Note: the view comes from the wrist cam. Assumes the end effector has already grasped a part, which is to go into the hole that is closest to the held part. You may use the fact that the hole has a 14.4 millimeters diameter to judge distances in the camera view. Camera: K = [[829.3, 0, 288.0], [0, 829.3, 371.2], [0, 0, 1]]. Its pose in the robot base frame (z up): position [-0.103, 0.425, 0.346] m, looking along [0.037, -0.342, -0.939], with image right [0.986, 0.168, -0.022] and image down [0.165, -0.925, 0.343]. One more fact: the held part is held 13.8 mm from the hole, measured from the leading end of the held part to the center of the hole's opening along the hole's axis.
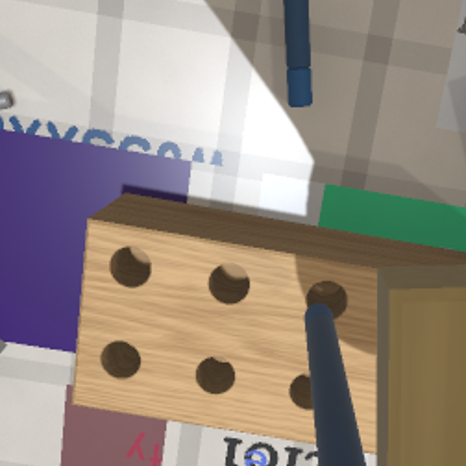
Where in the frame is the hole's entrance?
[326, 301]
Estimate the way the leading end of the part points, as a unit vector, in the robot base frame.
[-0.02, -0.03, -1.00]
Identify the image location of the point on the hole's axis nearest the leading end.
[327, 311]
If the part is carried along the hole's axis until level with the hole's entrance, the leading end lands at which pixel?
[317, 305]
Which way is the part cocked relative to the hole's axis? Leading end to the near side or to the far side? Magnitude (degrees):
1° to the far side
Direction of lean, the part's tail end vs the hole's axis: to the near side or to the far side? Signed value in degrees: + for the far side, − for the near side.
-1
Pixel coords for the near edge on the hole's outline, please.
[325, 281]
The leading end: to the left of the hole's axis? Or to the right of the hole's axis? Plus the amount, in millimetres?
3 mm left
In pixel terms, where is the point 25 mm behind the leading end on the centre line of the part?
[321, 337]
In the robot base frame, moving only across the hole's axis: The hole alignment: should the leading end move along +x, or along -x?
+x
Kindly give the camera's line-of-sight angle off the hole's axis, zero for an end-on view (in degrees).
15
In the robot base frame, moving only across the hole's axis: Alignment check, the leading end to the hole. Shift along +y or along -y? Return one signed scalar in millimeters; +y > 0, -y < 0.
+2
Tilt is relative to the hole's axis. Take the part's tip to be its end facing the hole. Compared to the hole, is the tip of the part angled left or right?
Left.
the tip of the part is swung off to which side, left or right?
left
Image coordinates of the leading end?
[318, 316]
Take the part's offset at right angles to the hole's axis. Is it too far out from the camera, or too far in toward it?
Too far out from the camera, 1 mm.
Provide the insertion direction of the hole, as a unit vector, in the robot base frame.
[0.00, 0.00, -1.00]
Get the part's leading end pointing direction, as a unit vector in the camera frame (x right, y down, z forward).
[-0.01, -0.32, 0.95]
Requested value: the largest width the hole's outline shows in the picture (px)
41
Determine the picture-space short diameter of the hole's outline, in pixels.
39
